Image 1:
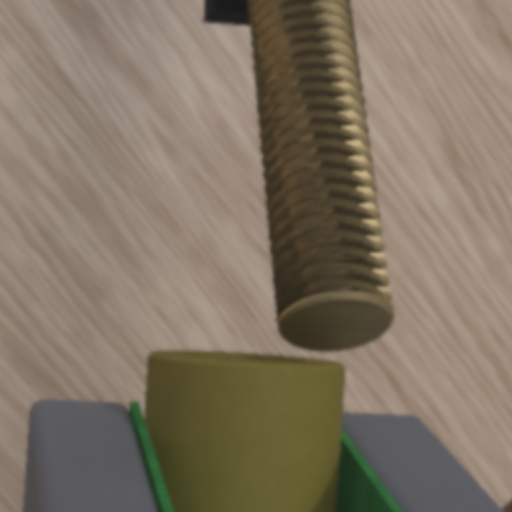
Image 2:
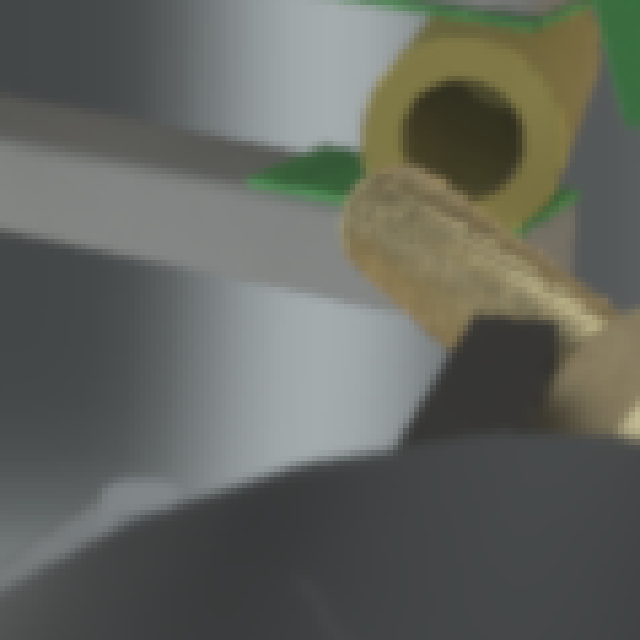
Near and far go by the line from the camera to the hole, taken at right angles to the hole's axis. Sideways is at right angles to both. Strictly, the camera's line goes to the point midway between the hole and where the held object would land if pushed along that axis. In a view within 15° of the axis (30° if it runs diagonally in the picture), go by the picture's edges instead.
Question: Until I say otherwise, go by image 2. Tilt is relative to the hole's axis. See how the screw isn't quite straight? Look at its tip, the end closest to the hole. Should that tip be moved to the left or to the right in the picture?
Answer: Right
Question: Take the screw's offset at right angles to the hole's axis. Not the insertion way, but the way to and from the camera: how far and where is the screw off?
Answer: 9.3 mm too far from the camera
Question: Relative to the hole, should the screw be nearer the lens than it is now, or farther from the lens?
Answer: Nearer
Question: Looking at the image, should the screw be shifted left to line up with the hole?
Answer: No
